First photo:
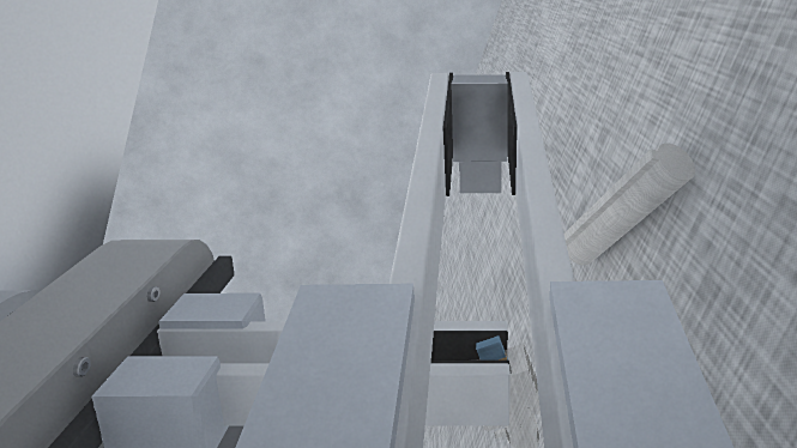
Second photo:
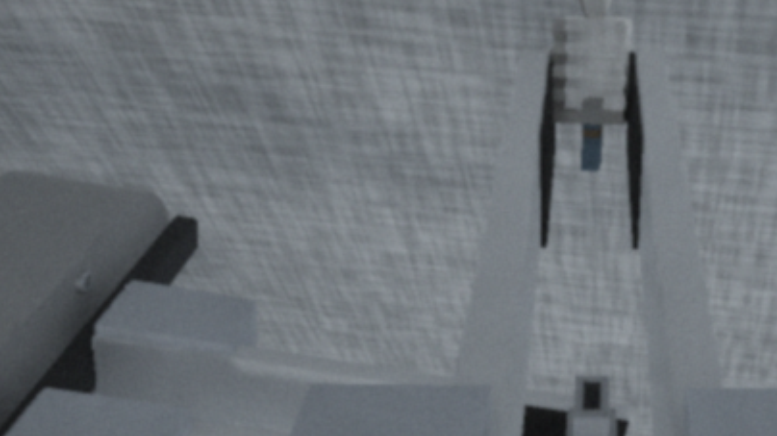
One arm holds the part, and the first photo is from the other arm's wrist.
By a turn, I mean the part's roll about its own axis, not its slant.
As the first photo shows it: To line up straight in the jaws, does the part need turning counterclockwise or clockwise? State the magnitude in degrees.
5° clockwise
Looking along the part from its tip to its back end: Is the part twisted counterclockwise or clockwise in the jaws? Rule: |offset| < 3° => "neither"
Counterclockwise
